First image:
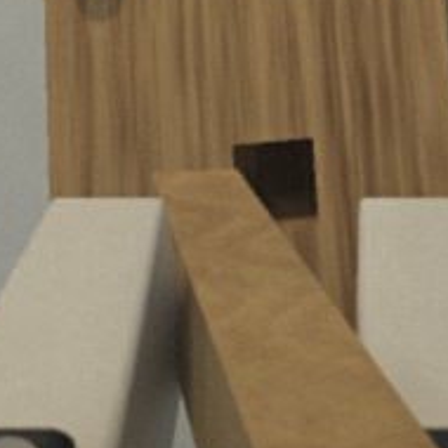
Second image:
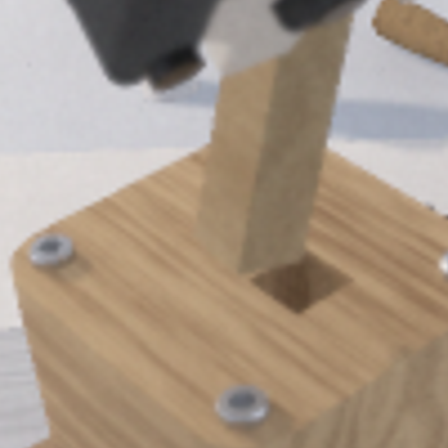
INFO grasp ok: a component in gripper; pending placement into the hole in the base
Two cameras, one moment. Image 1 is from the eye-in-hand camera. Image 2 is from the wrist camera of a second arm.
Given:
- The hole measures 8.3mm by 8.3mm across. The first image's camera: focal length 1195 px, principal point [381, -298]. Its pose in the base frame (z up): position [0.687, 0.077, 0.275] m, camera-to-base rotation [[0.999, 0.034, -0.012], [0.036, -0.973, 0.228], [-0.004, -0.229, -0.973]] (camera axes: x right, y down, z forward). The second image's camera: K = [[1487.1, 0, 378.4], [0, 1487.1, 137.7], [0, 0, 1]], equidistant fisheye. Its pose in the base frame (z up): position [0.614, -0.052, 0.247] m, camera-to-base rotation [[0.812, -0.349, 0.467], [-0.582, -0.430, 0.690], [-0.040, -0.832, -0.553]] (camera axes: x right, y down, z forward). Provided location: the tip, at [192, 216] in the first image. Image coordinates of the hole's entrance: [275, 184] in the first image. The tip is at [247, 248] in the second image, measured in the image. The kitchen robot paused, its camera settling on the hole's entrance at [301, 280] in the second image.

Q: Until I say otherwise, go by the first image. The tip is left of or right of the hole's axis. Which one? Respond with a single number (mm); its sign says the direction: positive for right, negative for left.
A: -7.0
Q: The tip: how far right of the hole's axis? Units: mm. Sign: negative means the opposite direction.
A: -7.0
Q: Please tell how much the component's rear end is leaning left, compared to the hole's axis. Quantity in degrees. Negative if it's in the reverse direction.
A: -15
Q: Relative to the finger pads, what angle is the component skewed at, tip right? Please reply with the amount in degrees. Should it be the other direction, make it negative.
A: -15
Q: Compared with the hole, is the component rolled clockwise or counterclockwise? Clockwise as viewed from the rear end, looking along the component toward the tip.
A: clockwise
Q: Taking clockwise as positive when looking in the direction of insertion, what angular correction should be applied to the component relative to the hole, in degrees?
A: -5°
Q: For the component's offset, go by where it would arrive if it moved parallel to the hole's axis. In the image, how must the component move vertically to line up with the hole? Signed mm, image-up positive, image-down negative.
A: +1.5 mm
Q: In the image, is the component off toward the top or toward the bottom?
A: Bottom
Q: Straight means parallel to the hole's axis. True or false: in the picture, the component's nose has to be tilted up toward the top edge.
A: False
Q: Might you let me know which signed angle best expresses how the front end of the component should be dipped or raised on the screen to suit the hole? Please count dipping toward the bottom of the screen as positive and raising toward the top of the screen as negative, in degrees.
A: +3°
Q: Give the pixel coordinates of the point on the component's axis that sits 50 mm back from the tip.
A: [292, 434]
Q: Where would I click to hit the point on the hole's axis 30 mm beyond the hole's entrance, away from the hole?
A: [240, 247]
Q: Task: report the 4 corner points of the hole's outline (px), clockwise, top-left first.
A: [232, 145], [312, 137], [319, 223], [237, 231]
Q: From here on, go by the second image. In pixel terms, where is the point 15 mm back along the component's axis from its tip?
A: [272, 118]
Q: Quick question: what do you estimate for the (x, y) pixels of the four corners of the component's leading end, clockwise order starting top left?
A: [193, 235], [258, 221], [302, 261], [236, 276]
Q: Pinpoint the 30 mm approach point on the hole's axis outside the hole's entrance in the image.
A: [279, 39]
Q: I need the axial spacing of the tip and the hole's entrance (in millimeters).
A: 8.8 mm
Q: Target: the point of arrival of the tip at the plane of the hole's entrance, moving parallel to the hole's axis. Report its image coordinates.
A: [255, 313]
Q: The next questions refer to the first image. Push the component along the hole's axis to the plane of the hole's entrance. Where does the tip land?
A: [206, 199]
